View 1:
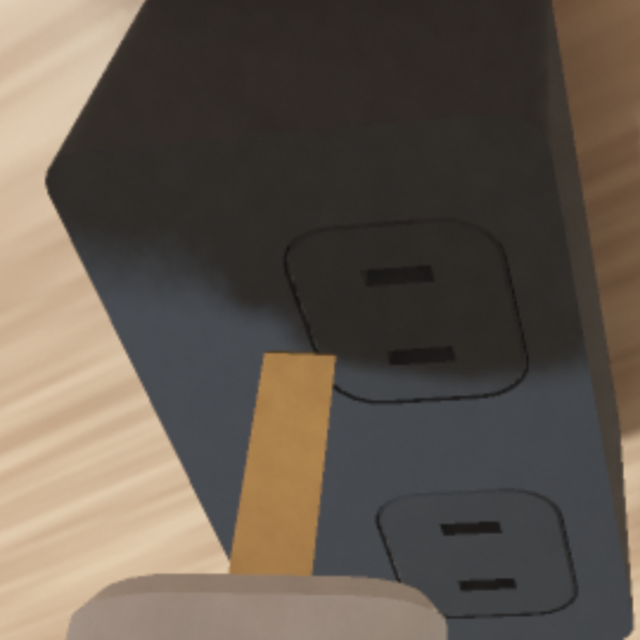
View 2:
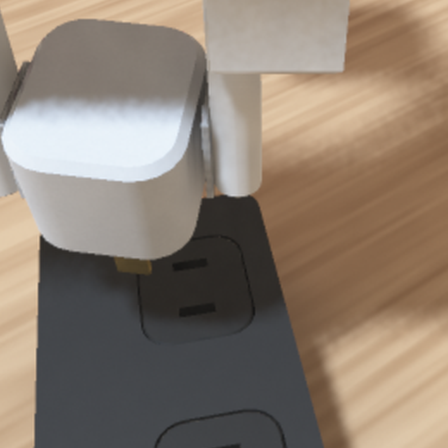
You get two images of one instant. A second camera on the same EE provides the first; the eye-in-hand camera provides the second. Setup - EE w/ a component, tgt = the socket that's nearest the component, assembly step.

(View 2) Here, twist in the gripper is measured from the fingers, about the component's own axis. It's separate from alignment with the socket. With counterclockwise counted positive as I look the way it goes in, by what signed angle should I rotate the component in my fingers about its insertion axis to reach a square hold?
7°
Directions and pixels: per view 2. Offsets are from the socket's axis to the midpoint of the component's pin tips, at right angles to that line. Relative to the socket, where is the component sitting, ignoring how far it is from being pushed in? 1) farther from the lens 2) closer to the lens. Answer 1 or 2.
1
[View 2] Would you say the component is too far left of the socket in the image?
Yes
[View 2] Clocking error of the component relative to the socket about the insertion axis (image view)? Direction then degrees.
CW 18 deg
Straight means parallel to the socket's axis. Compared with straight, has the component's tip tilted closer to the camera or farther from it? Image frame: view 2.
Farther from the camera.
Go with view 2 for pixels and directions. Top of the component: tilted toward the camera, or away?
Toward
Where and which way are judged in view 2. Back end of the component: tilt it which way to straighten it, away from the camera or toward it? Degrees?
Away from the camera, 10°
